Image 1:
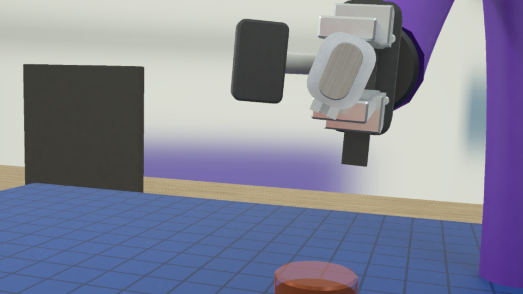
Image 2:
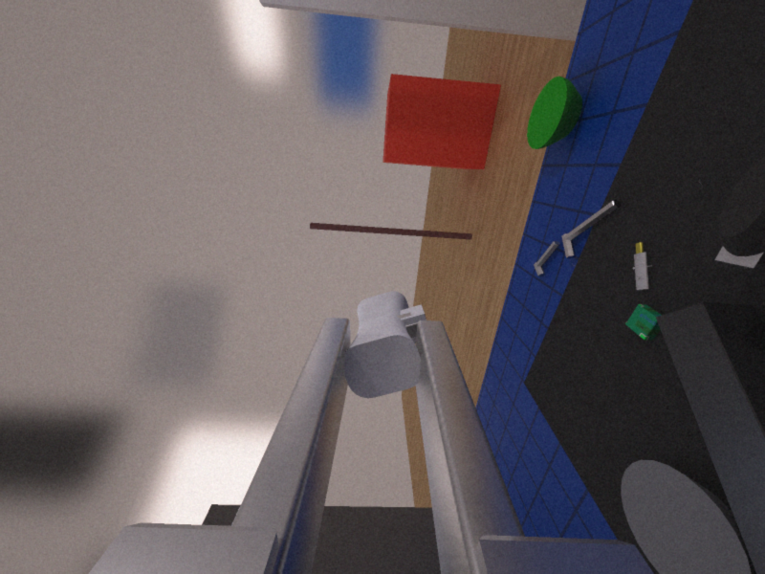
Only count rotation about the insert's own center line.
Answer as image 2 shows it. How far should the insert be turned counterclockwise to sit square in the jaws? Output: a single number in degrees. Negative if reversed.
-19
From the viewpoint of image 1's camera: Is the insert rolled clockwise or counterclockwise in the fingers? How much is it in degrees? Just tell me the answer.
Clockwise, 19 degrees
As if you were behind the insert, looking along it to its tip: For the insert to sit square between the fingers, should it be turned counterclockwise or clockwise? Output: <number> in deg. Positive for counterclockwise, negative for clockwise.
-19
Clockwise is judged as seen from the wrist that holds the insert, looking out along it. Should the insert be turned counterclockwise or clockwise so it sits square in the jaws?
Clockwise
